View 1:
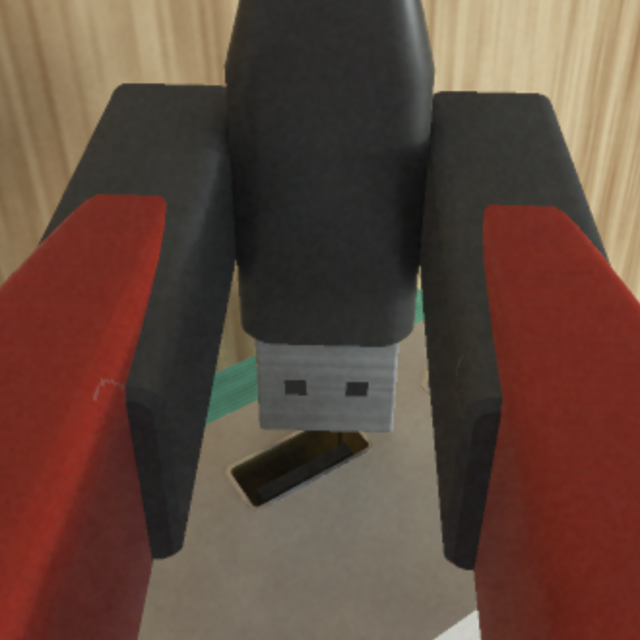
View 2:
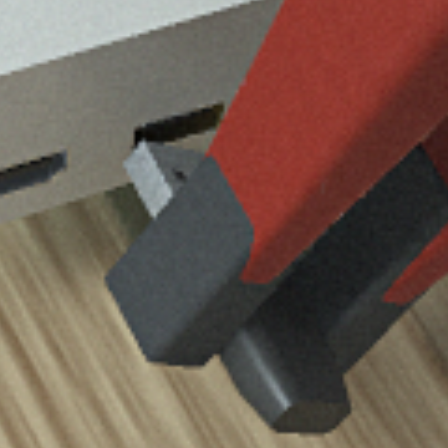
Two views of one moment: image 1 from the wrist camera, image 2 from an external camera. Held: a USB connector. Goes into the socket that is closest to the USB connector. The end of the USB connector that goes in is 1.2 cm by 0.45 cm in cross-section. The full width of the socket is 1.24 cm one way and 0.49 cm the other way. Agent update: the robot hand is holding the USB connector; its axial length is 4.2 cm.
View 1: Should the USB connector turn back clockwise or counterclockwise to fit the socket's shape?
counterclockwise
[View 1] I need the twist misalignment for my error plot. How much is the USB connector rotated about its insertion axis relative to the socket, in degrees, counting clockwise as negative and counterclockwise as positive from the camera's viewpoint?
-35°
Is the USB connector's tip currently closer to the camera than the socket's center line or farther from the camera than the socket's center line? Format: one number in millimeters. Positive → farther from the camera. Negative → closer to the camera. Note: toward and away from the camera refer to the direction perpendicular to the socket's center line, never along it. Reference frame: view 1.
2.2
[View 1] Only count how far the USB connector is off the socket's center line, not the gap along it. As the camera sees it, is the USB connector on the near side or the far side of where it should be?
the far side
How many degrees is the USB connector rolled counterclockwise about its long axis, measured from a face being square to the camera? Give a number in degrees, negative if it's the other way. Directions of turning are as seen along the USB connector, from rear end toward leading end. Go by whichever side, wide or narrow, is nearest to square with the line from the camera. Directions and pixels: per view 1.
-1
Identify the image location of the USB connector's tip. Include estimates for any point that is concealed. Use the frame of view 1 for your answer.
(326, 413)
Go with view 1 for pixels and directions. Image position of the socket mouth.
(300, 457)
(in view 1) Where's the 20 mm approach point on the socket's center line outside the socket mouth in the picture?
(298, 293)
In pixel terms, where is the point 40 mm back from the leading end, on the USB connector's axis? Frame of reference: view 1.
(330, 6)
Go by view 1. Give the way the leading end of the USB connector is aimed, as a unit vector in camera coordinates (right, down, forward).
[-0.01, 0.83, 0.55]
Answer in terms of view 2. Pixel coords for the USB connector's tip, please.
(166, 157)
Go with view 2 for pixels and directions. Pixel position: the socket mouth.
(178, 127)
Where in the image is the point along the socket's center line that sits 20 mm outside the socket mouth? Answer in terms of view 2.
(245, 245)
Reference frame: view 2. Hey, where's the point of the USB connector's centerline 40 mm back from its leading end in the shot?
(304, 405)
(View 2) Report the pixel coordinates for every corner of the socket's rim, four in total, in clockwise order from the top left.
(134, 129), (224, 101), (221, 126), (132, 154)
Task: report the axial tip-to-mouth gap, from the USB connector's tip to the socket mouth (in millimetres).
3.5 mm
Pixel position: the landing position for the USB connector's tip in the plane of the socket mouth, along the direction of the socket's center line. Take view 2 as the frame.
(154, 137)
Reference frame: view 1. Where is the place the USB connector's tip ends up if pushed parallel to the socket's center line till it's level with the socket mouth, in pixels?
(326, 438)
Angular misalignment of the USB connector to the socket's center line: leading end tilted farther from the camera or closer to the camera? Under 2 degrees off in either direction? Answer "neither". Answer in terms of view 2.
neither
